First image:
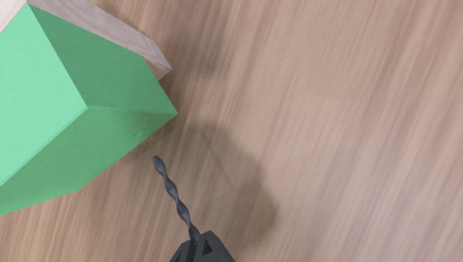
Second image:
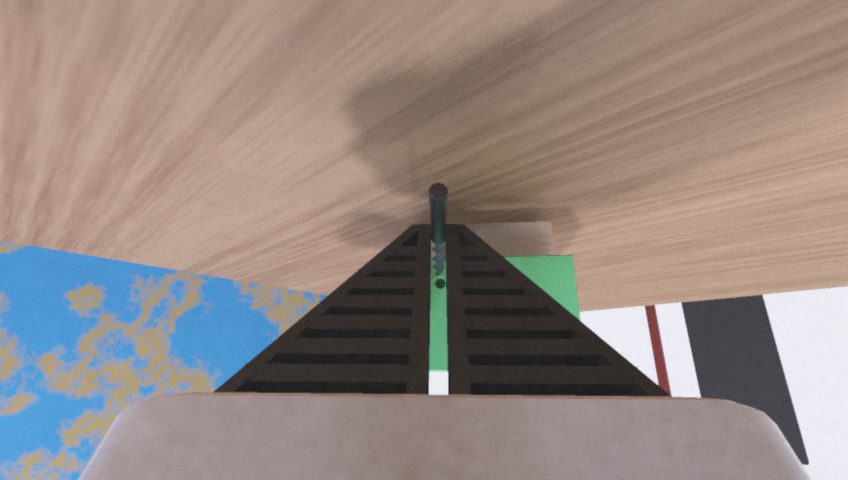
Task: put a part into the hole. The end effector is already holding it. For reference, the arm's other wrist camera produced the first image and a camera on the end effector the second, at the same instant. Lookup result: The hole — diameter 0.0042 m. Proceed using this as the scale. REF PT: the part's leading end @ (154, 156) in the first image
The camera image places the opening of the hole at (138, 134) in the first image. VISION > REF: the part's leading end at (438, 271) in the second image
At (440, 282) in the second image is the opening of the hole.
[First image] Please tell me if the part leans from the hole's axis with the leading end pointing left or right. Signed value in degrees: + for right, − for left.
4

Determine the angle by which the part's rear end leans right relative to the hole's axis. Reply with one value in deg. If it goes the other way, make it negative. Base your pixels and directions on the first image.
-4

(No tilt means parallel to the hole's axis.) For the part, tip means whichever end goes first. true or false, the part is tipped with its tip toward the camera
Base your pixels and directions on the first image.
true

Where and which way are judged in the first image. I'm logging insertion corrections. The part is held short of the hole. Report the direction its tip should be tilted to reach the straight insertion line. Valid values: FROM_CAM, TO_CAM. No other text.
FROM_CAM

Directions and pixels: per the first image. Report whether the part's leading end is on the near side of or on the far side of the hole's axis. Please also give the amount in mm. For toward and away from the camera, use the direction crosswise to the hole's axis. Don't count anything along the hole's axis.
far side, 1.7 mm

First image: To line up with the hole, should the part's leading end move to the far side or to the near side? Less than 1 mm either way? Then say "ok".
near side

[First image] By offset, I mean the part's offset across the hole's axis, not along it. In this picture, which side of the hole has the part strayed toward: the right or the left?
It has strayed toward the right.

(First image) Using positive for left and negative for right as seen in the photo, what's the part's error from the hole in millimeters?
-1.0 mm

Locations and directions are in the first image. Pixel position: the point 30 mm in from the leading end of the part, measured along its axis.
(190, 226)

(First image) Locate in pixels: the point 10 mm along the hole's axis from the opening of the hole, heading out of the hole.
(151, 155)

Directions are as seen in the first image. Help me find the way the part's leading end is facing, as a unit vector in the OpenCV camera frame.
[-0.48, -0.87, 0.09]

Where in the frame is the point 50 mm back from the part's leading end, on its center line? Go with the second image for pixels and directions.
(438, 218)

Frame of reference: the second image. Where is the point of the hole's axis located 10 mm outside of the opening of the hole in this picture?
(438, 276)

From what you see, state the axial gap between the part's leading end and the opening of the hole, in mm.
10.5 mm

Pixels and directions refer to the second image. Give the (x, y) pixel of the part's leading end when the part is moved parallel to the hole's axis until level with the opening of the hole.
(440, 277)

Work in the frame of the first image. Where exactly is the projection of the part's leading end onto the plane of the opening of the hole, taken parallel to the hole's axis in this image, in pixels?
(141, 133)

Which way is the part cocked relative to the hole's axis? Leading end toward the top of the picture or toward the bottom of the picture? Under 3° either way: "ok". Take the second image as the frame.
ok
